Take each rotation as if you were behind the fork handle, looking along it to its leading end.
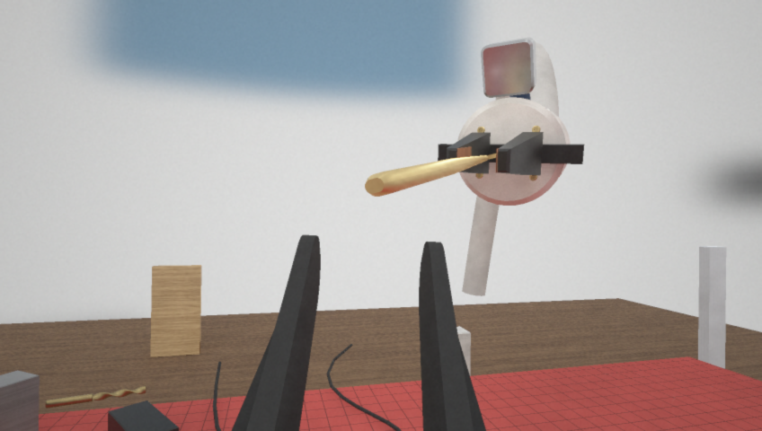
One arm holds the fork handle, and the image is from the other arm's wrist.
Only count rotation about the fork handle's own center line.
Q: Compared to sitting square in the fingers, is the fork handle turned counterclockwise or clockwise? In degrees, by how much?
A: 16 degrees clockwise
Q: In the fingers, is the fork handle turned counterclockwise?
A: No
